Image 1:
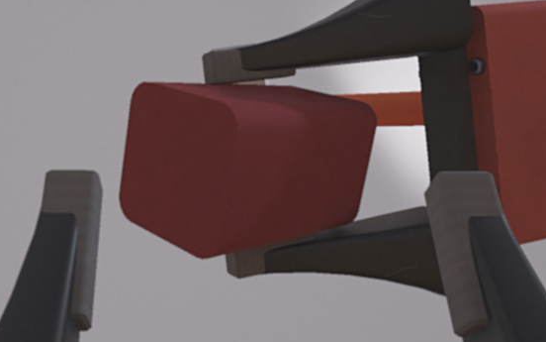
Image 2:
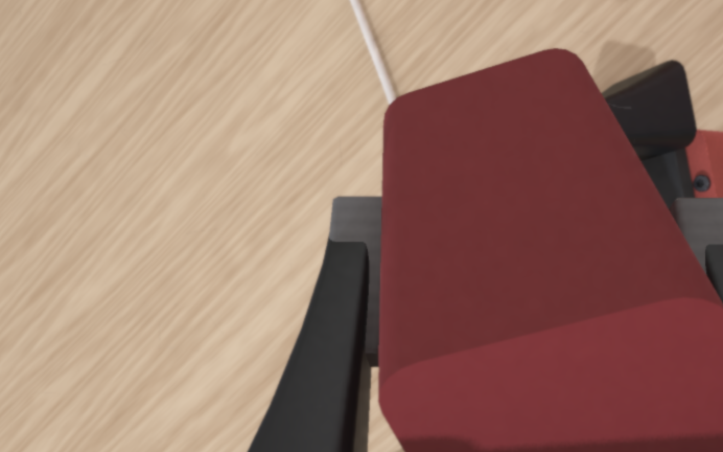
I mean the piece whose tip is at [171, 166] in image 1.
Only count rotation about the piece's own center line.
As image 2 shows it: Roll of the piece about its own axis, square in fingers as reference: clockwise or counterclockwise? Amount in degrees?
counterclockwise, 17.0°
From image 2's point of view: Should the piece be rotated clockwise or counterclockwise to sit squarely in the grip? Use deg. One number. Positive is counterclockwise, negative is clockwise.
-17.0
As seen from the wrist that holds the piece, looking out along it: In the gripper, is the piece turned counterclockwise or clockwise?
counterclockwise
